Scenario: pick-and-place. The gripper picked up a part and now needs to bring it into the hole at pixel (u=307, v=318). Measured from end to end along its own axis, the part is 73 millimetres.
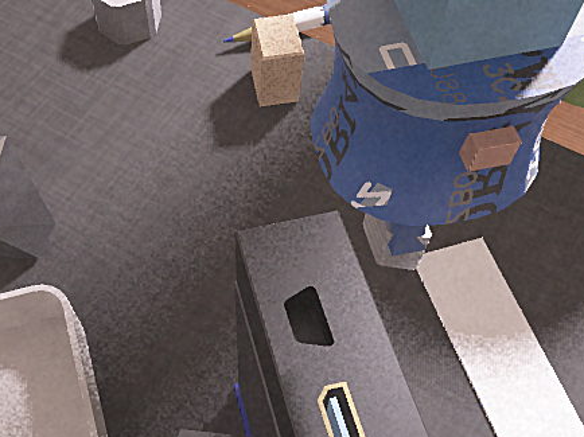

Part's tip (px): (387, 241)
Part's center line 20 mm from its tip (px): (413, 160)
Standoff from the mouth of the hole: 22.2 mm
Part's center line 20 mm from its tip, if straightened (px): (413, 158)
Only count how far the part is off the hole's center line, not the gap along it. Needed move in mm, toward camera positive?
6.3 mm
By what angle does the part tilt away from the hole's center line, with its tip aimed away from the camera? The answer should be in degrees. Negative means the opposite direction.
1
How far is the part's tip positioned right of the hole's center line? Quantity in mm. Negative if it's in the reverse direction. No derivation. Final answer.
12.4
